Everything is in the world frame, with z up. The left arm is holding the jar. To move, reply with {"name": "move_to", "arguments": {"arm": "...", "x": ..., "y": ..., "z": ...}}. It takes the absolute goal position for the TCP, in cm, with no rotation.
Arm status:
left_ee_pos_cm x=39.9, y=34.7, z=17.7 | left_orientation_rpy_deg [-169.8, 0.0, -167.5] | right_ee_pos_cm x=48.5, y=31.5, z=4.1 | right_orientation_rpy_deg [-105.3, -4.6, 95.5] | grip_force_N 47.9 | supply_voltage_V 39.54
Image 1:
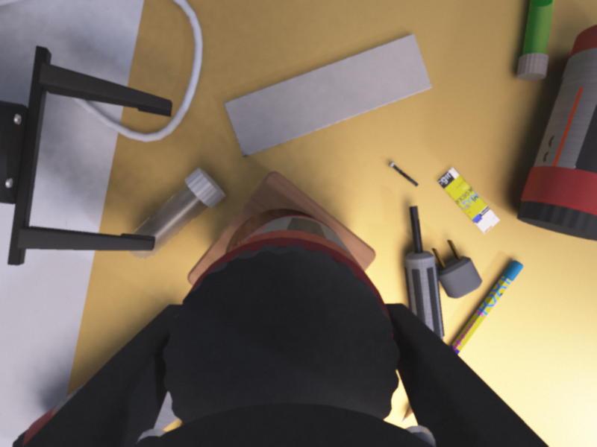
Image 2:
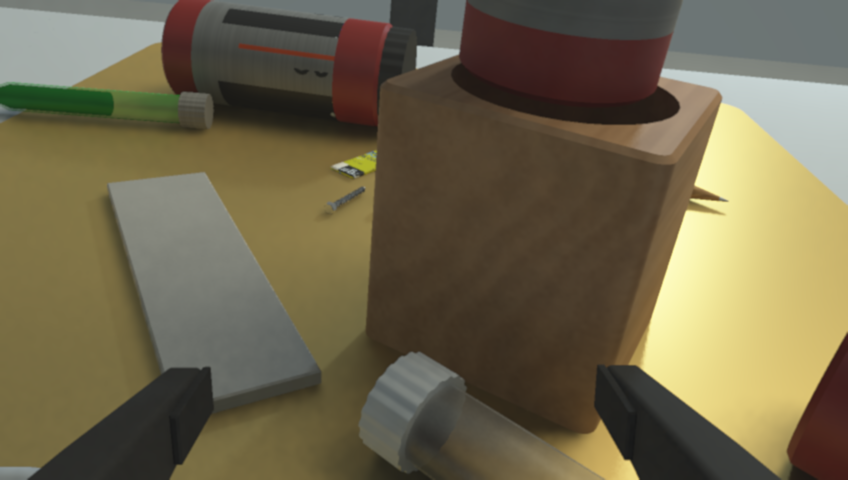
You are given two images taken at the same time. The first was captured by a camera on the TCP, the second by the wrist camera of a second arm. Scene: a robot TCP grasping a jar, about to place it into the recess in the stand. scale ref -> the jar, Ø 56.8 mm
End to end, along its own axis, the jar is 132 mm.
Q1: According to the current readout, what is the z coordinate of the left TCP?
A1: 17.7 cm

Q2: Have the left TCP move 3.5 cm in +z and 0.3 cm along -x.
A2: {"name": "move_to", "arguments": {"arm": "left", "x": 39.6, "y": 34.7, "z": 21.2}}
